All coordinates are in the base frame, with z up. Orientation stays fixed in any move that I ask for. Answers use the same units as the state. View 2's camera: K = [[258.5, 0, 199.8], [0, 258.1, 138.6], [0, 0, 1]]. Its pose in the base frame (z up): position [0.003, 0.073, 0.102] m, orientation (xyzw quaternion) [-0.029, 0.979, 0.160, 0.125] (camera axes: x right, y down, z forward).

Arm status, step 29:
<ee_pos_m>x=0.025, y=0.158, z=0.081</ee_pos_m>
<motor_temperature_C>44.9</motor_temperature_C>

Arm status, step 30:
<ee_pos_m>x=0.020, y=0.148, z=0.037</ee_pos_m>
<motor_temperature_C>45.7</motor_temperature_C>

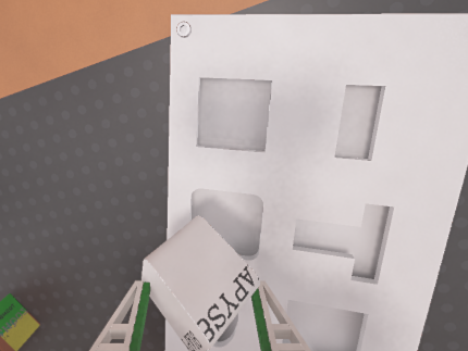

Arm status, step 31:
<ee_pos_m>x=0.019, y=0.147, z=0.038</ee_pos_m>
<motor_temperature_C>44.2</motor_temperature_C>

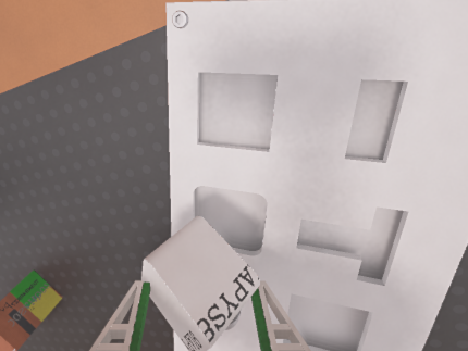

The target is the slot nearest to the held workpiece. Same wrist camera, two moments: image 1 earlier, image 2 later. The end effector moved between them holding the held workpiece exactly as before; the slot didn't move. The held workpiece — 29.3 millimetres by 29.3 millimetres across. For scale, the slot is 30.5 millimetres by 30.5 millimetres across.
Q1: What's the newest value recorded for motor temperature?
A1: 44.2 C

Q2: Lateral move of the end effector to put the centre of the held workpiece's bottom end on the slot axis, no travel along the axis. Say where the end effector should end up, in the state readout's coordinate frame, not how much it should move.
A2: x=0.018, y=0.143, z=0.038
